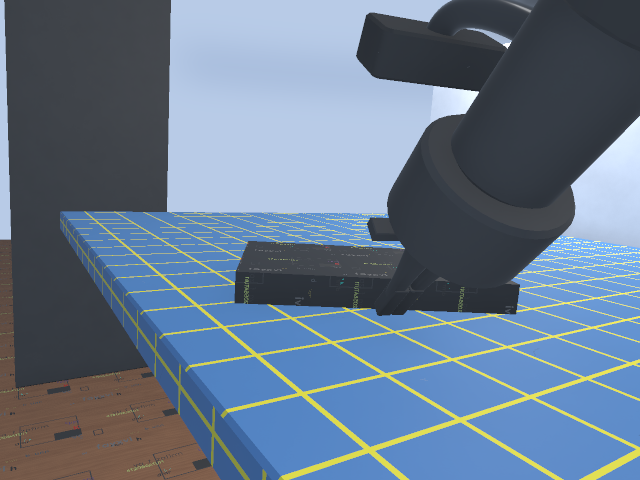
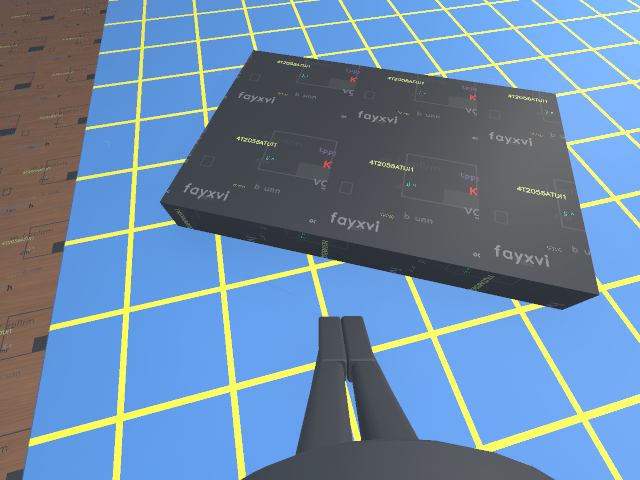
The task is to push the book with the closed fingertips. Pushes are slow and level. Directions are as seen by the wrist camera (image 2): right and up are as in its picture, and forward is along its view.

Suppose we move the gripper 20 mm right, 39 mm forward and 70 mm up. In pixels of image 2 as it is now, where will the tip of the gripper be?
(371, 183)

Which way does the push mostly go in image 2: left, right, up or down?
up

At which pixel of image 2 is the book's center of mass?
(378, 155)

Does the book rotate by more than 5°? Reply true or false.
false

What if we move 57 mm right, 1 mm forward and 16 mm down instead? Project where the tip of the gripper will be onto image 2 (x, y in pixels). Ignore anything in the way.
(468, 360)
